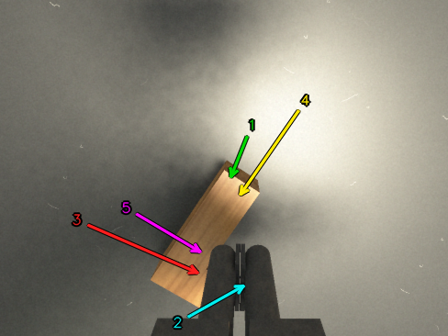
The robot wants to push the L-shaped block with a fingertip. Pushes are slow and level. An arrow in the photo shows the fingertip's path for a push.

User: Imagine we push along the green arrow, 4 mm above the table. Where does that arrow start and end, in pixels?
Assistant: From (246, 136) to (231, 176)

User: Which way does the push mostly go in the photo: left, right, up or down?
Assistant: down

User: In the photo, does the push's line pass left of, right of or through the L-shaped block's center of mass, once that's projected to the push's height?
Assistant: Through it

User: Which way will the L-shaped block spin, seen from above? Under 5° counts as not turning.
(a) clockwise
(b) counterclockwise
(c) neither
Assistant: c
